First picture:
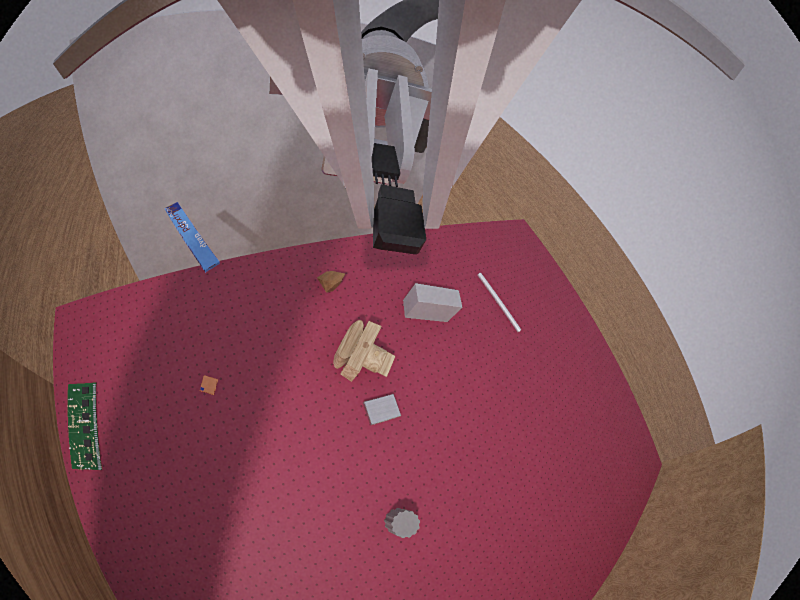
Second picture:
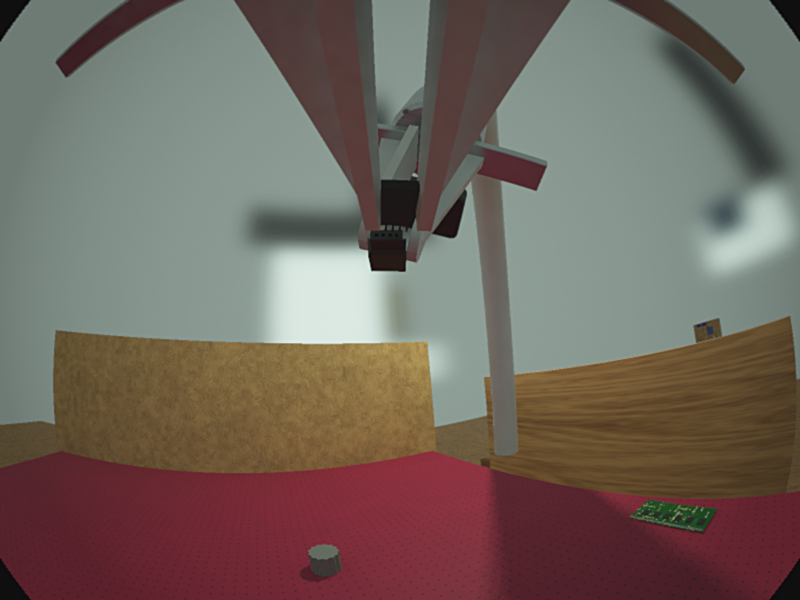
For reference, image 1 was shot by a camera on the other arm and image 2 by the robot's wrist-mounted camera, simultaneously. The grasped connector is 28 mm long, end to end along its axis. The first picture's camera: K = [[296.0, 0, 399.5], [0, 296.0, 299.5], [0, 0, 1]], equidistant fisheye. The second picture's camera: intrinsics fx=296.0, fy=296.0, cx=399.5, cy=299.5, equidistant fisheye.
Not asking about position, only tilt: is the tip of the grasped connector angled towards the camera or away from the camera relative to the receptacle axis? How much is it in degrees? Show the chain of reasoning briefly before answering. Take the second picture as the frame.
If it were straight, the grasped connector would be seen about 32° from end-on
It's seen about 29° from end-on
Its tail end leans 32 - 29 = 3° towards the camera, so its tip points away from the camera
Answer: away, 3°
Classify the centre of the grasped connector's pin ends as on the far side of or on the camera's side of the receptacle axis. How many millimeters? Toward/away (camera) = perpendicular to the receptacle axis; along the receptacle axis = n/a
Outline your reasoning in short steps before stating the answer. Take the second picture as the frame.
Tip at x=396, y=230, receptacle at x=386, y=234
Gap along the axis ≈ 1.7 mm
Pushed straight in, it lands at x=396, y=232
Its miss has a component of 1.7 px away from the camera
Scale that way ≈ 2.28 px/mm
Offset = 1.7 / 2.28 = 0.7 mm
Answer: far side, 0.7 mm
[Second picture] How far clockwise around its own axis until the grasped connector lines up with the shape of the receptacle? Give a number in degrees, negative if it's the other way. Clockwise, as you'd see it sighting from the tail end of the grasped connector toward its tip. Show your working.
Across its tip, its midline runs from x=384, y=230 to x=407, y=230
Matched to the receptacle, that would run from x=384, y=230 to x=407, y=230
So it's rolled about 0°
Answer: 0
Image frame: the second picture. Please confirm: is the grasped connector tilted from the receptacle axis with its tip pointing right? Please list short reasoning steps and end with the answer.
Tip at x=396, y=230
20 mm back along its center line: x=399, y=199
If it were straight, that would be at x=395, y=197
The difference has a component of 3.2 px right
At about 3.24 px/mm, that's 3.2 / 3.24 = 1.0 mm
Its tail end leans asin(1.0 / 20) = 3° that way, so its tip points left
Answer: no
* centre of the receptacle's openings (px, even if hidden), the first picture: x=395, y=191
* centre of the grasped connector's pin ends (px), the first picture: x=387, y=184
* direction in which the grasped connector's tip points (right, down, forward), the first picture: [0.12, 0.86, -0.50]
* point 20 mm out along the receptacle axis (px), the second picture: x=384, y=202
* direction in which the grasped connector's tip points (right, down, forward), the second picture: [-0.06, 0.26, 0.96]
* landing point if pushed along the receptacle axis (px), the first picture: x=387, y=187
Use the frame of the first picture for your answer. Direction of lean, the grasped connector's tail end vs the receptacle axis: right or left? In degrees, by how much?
left, 4°
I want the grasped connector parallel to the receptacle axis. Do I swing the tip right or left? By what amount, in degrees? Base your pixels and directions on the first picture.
left, 4°
